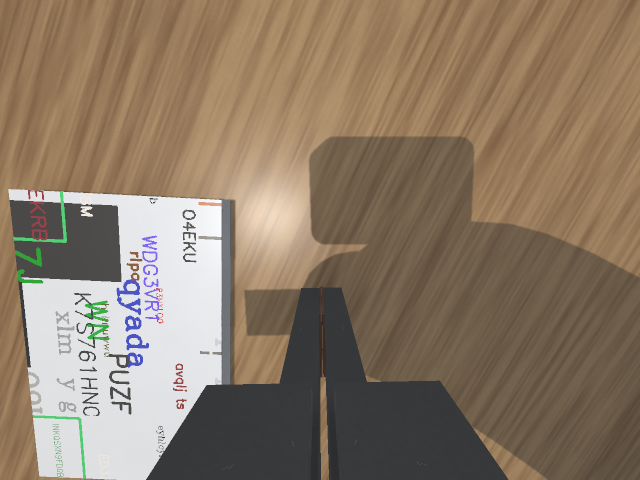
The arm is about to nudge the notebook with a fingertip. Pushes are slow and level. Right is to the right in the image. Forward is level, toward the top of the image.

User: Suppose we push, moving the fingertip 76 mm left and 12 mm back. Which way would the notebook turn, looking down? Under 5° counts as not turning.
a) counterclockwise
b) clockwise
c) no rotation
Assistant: c
